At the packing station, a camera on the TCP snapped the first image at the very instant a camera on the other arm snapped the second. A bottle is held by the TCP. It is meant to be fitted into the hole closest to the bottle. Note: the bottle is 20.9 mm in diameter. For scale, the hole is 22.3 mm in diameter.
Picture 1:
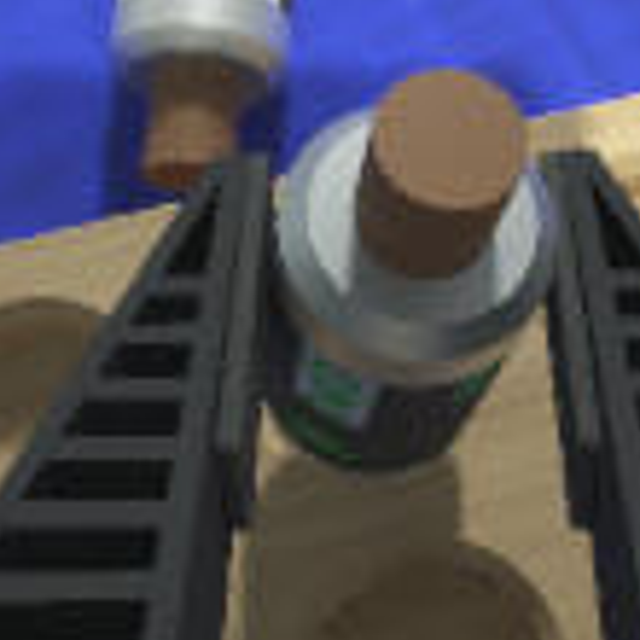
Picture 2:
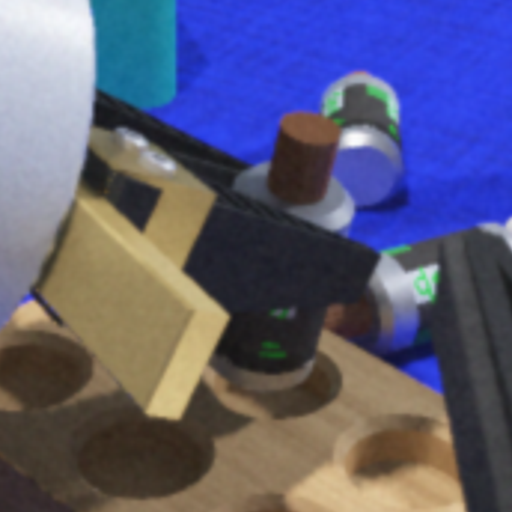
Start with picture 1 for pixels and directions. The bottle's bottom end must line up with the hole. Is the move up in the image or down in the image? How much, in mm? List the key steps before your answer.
Lower end at [364, 381], hole at [348, 343]
Gap along the axis ≈ 6.6 mm
Pushed straight in, it lands at [366, 396]
Its miss has a component of 52.6 px down in the image
Scale that way ≈ 9.66 px/mm
Offset = 52.6 / 9.66 = 5.4 mm
=> up, 5.4 mm
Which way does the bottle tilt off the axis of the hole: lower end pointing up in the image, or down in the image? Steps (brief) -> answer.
Lower end at [364, 381]
50 mm back along its center line: [449, 139]
If it were straight, that would be at [338, 199]
The difference has a component of 62.6 px up in the image
At about 14.49 px/mm, that's 62.6 / 14.49 = 4.3 mm
Its tail end leans asin(4.3 / 50) = 5° that way, so its lower end points down in the image
=> down
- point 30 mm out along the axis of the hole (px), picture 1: [332, 251]
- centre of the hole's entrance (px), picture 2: [272, 376]
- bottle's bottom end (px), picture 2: [254, 360]
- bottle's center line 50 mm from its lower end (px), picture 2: [310, 129]
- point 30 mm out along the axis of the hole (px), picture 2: [279, 239]
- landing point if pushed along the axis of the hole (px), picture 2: [252, 390]
